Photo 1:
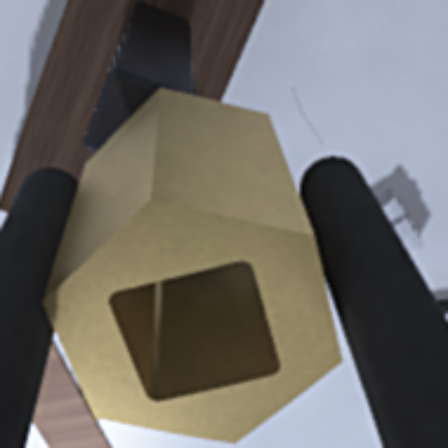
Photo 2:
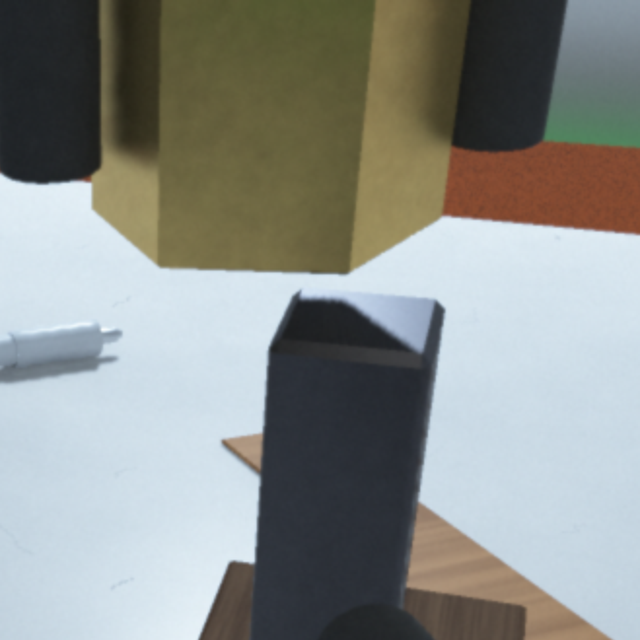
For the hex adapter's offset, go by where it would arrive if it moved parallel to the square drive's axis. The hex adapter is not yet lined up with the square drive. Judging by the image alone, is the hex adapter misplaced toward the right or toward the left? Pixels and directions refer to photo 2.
Toward the left

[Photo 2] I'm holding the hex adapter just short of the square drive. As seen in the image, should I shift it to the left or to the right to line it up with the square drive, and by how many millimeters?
To the right, 8.5 mm

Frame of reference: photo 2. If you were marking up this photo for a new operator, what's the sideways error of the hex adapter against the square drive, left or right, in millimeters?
Left, 8.5 mm

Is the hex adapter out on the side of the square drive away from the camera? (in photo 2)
Yes

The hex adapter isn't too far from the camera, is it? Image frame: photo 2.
Yes, it is.
